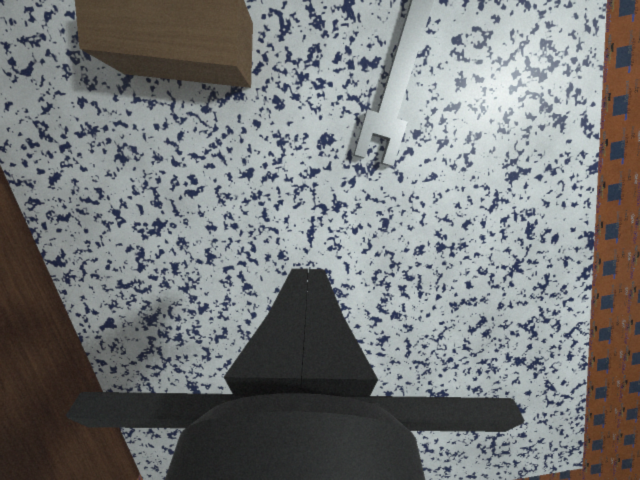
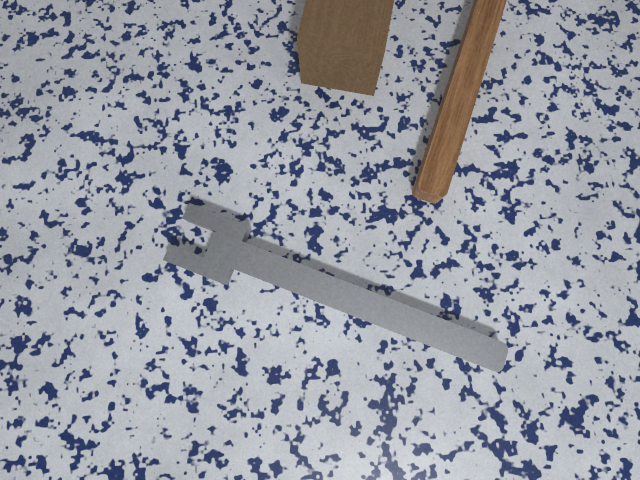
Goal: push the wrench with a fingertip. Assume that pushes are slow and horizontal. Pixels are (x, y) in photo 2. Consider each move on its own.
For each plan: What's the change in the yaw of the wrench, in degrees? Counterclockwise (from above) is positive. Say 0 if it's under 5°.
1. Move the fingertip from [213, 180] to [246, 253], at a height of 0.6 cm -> 12
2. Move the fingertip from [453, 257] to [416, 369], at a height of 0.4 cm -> -20
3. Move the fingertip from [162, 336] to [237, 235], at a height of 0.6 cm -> -17
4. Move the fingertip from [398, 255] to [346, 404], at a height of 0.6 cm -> -39
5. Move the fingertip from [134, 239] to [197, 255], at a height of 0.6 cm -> 0
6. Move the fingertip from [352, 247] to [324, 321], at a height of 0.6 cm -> -20
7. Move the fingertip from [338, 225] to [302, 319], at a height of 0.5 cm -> 20
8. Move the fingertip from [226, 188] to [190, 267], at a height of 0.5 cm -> 19
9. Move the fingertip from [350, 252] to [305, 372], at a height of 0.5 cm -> -34
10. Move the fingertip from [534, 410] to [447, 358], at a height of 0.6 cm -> 0
